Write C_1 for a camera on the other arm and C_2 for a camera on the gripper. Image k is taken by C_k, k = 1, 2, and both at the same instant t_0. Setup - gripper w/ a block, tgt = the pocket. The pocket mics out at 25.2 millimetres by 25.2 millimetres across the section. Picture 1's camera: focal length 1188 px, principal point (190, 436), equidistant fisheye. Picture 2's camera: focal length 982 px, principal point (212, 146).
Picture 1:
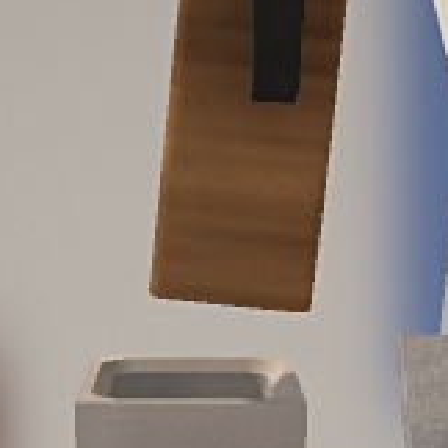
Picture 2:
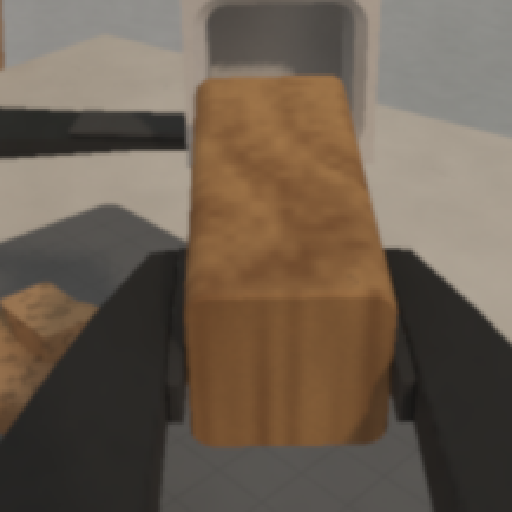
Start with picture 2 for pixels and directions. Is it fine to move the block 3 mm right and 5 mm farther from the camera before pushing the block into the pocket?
No. That move goes the wrong way. Swing the block's rear end 6° closer to the camera, pivoting on its tip. Shift the block 3 mm right and 5 mm closer to the camera. Then push it straight in.
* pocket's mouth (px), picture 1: (190, 377)
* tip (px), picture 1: (228, 294)
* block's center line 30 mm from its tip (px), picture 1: (249, 95)
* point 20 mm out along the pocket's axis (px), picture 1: (190, 248)
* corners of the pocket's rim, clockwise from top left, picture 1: (114, 360), (267, 360), (278, 396), (103, 396)
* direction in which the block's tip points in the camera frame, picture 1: [-0.10, 0.96, 0.25]
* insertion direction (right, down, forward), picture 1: [0.00, 0.96, 0.27]
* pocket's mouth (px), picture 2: (280, 78)
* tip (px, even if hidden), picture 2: (269, 140)
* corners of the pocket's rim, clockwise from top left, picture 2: (204, 8), (357, 5), (352, 144), (208, 147)
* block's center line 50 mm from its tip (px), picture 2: (287, 354)
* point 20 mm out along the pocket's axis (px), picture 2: (285, 124)
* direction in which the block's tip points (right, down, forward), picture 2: [0.01, -0.50, 0.86]
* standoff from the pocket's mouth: 13 mm
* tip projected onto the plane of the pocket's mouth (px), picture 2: (267, 109)
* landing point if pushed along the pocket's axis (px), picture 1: (227, 380)
